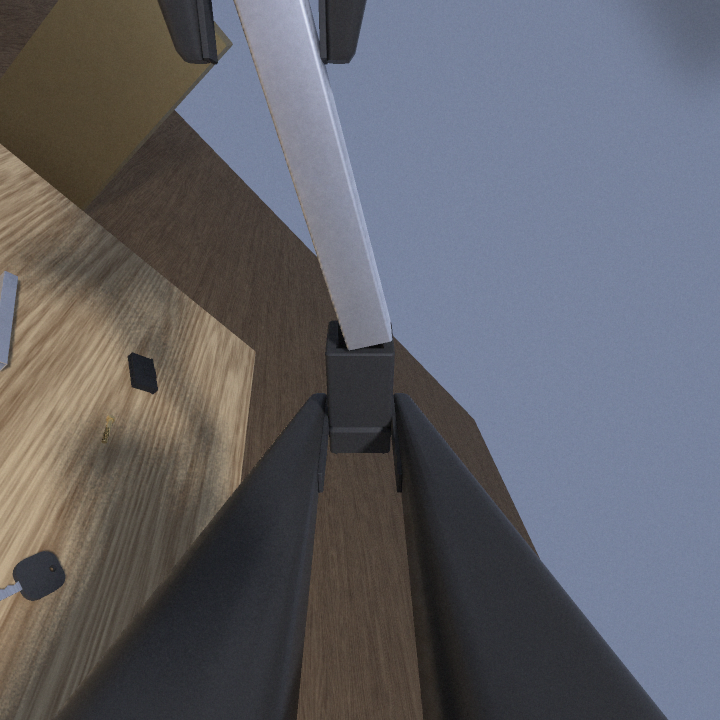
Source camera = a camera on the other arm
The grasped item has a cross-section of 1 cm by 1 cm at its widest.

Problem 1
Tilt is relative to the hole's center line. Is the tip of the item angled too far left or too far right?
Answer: Too far right
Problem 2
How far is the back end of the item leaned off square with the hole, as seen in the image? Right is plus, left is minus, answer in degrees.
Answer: -14°
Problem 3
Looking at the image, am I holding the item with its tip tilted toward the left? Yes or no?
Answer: No
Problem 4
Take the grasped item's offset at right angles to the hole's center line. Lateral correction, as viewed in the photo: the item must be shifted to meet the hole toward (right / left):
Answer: Left
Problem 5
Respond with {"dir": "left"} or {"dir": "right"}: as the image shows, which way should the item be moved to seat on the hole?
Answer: {"dir": "left"}
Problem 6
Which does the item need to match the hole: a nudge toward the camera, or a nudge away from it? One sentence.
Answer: It needs a nudge away from the camera.
